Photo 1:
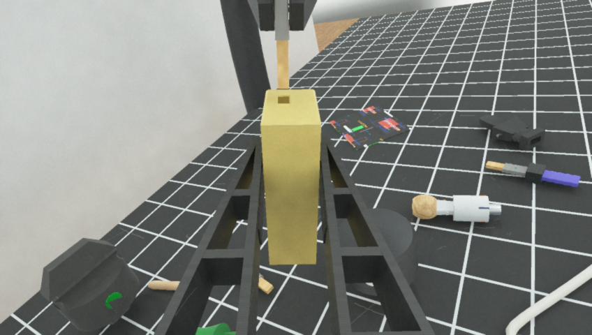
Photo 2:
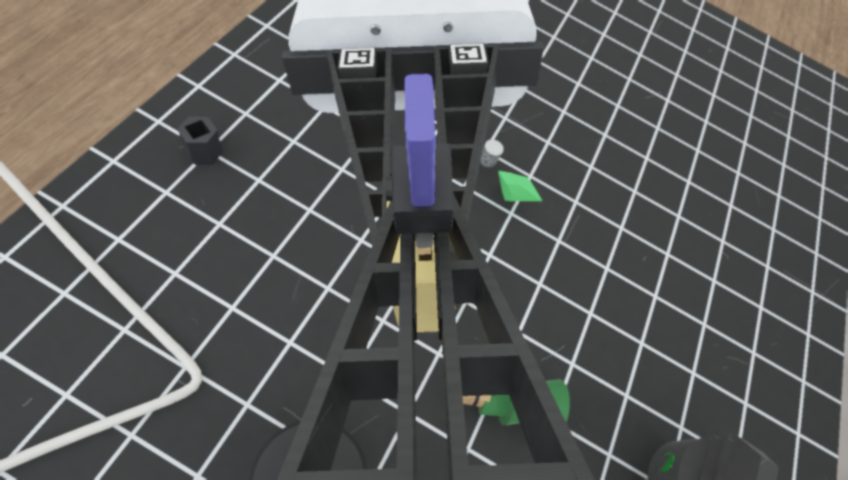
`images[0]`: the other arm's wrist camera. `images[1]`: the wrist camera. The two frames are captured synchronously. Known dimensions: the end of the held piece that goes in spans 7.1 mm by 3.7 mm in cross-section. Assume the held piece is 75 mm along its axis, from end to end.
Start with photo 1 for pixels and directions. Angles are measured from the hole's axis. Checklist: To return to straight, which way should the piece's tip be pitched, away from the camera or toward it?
The tip should be pitched 7° away from the camera.

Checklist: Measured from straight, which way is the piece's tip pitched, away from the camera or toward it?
The tip is pitched 7° toward the camera.
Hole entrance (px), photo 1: (283, 99)
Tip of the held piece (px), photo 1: (283, 86)
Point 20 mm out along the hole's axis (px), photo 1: (282, 40)
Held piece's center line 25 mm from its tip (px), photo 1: (281, 7)
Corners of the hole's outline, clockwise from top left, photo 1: (277, 95), (289, 95), (289, 103), (277, 103)
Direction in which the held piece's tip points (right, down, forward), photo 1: [0.01, 0.91, 0.41]
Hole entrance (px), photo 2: (425, 248)
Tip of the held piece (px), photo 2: (424, 243)
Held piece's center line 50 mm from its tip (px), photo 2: (421, 174)
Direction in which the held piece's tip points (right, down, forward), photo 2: [0.01, 0.29, 0.96]
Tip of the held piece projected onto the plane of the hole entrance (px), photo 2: (424, 249)
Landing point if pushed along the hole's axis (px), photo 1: (283, 99)
